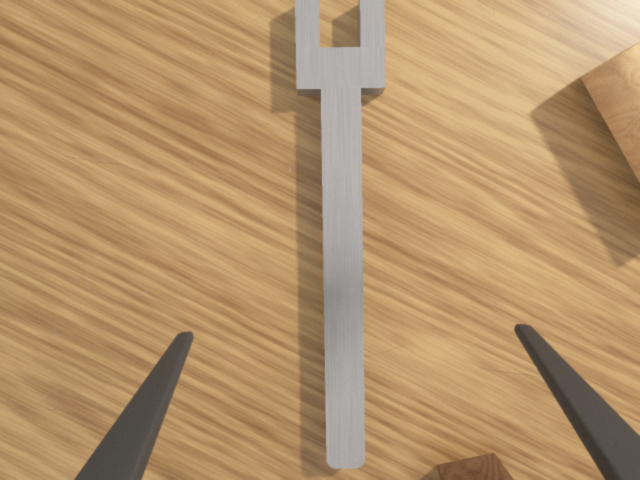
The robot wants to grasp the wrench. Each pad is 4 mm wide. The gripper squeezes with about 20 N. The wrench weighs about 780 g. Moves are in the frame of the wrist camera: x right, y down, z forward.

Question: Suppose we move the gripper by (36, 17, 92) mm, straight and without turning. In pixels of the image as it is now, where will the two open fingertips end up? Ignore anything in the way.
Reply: (309, 328) and (503, 324)

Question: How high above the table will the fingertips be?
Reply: 35 mm

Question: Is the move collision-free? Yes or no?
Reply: Yes
